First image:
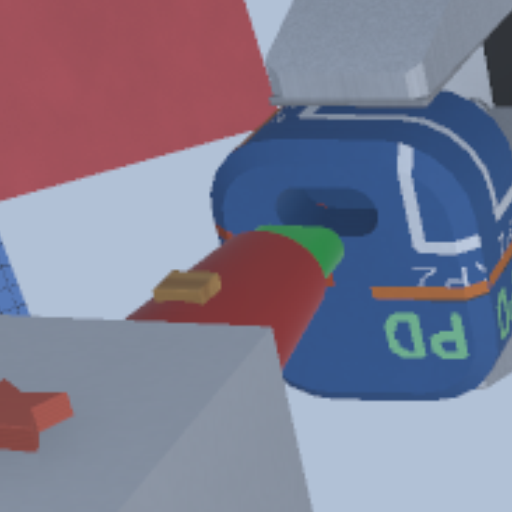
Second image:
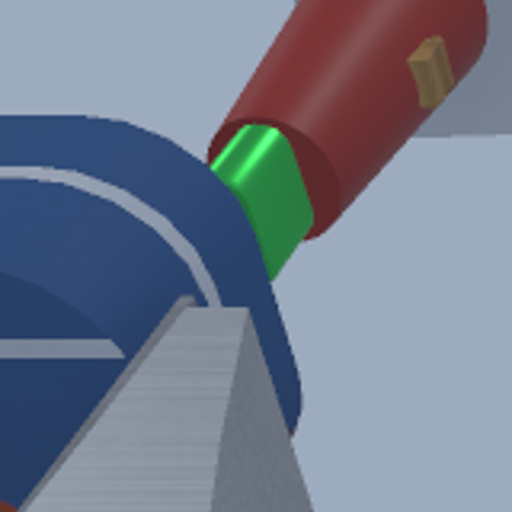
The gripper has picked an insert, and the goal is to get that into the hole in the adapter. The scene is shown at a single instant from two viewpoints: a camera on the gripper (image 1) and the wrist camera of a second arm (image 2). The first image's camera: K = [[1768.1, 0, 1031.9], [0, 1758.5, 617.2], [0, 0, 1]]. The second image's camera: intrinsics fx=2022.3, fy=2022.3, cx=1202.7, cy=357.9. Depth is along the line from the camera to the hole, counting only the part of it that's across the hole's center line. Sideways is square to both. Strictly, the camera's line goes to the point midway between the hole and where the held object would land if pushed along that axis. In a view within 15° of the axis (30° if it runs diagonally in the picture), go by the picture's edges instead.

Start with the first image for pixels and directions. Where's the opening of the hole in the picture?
(327, 212)

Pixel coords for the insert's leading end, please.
(299, 243)

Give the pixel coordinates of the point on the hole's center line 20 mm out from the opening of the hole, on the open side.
(242, 307)

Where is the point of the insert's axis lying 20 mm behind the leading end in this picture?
(208, 347)

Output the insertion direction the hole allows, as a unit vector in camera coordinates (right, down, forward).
[0.01, -0.57, 0.82]

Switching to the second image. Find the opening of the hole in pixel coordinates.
(185, 299)

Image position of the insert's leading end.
(231, 237)

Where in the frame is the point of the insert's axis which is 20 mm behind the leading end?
(348, 81)

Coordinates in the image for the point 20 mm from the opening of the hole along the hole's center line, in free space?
(313, 129)

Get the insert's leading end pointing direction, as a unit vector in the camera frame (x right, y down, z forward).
[0.00, 0.57, -0.82]

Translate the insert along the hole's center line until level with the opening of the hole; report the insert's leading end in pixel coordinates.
(183, 301)

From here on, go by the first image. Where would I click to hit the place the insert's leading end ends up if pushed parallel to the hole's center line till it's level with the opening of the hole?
(326, 213)
